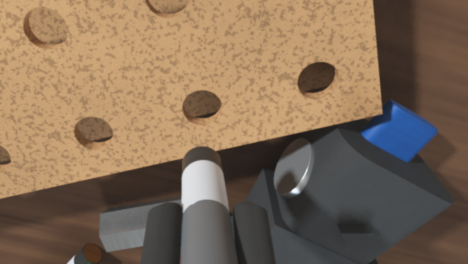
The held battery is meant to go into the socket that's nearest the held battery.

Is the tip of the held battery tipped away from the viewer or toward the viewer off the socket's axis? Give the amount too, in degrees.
7° away

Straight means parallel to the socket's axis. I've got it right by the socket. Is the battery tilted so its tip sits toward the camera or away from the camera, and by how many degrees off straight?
Tip away from the camera, 7°

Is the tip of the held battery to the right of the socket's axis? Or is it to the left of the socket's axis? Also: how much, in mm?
0.1 mm right

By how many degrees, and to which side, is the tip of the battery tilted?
3° to the left

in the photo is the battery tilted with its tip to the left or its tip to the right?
left

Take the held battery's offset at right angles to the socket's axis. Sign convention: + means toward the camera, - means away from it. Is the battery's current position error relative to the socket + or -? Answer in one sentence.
The error is -.

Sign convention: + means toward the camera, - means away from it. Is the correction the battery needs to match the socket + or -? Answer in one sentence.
The correction is +.
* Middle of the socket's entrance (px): [202, 108]
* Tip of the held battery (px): [201, 162]
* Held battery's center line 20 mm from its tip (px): [205, 208]
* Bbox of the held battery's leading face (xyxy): [183, 146, 220, 178]
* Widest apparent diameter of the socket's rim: 40 px
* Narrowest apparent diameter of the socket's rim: 35 px
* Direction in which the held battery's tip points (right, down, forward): [-0.05, -0.34, 0.94]

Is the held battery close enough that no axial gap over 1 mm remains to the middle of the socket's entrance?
No
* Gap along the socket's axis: 20.7 mm
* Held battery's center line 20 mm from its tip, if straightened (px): [200, 216]
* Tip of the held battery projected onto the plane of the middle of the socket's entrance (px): [202, 122]
